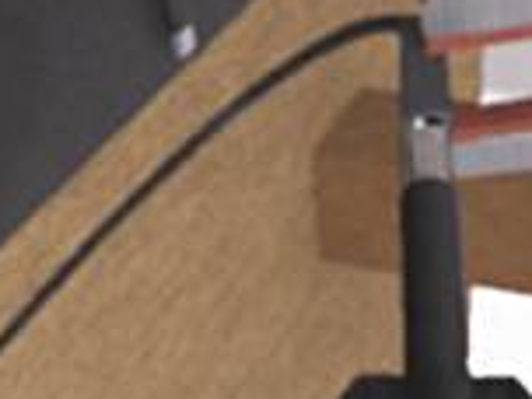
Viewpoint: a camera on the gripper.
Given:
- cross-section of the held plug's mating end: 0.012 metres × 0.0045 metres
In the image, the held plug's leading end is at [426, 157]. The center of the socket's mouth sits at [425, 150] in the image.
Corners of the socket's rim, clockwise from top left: [409, 118], [442, 117], [441, 181], [409, 182]
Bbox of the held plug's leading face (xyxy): [410, 124, 442, 189]
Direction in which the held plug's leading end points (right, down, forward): [0.00, -0.80, 0.60]
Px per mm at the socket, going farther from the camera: 5.2
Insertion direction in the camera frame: [0.00, -0.80, 0.60]
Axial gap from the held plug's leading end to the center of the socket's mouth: 5.8 mm
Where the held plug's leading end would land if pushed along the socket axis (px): [424, 131]
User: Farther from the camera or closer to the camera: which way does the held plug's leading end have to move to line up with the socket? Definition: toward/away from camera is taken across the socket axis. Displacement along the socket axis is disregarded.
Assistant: Farther
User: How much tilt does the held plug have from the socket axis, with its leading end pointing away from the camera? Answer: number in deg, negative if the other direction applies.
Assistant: 0
